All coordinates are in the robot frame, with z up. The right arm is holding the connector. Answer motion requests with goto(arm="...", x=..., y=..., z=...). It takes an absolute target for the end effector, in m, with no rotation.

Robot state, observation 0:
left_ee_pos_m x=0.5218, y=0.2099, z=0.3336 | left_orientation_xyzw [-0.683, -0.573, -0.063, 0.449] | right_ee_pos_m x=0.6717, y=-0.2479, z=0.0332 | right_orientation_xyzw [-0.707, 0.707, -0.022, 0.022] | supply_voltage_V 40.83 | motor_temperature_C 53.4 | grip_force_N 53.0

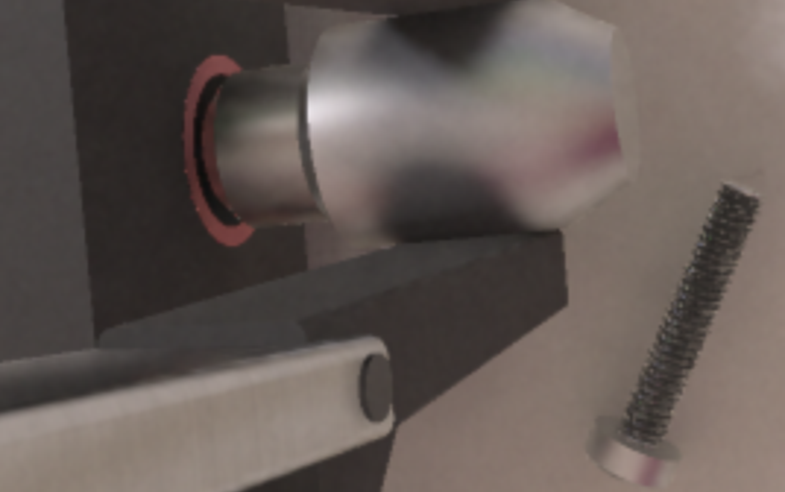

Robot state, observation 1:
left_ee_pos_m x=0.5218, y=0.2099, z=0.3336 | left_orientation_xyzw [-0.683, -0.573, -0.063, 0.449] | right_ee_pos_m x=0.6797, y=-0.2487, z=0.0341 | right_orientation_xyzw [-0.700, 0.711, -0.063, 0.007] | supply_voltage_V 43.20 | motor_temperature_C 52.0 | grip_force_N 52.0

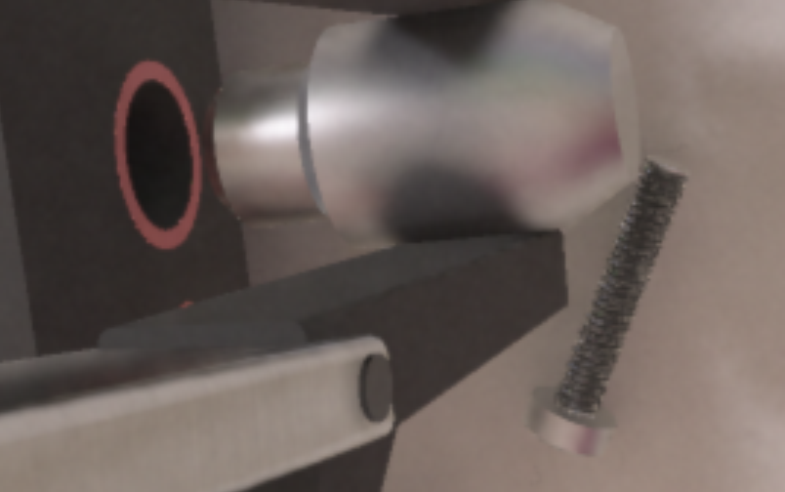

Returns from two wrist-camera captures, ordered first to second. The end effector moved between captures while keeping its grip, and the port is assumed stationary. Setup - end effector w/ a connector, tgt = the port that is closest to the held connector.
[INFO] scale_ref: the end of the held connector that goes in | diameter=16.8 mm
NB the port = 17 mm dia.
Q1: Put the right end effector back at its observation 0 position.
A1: goto(arm="right", x=0.6717, y=-0.2479, z=0.0332)
